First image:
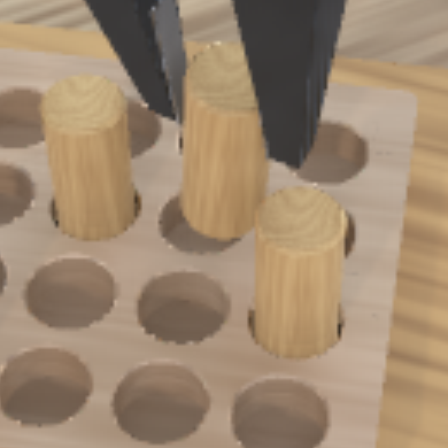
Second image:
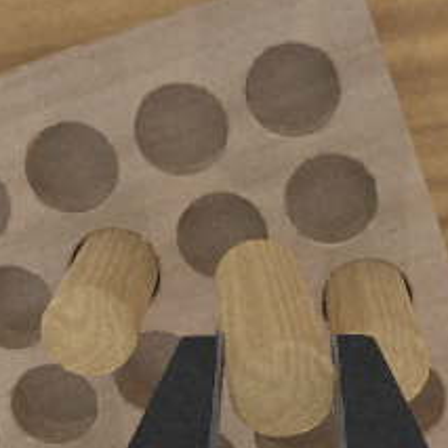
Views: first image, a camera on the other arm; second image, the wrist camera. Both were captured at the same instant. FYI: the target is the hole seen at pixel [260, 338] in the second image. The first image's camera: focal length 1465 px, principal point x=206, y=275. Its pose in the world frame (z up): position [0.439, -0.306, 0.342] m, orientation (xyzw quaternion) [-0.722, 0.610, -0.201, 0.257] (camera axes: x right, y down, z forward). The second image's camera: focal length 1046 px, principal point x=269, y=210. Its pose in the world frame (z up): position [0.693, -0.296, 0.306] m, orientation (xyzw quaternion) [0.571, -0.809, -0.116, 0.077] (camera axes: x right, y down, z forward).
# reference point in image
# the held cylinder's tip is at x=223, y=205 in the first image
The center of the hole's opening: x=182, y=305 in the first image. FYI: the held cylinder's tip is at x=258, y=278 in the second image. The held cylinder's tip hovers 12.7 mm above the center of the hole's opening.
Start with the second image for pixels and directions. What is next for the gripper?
Tilt the held cylinder's tail end 7° to the left and 5° toward the viewer, pivoting on its tip. Move the held cylinder 1.0 mm to the right and 17.8 mm away from the viewer. Then guide it straight in.
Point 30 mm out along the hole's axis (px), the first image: x=176, y=209
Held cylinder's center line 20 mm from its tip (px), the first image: x=227, y=148
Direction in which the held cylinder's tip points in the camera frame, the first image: [-0.03, 0.51, 0.86]
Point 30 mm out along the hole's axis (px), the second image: x=258, y=403
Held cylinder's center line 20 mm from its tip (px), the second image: x=269, y=326
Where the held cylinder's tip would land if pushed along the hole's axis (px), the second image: x=259, y=257
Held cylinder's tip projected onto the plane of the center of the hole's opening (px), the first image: x=223, y=245

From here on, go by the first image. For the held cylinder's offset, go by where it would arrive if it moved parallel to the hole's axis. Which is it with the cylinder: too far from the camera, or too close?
Too far from the camera, 15.3 mm.

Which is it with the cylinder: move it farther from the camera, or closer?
Move it closer to the camera, 15.3 mm.
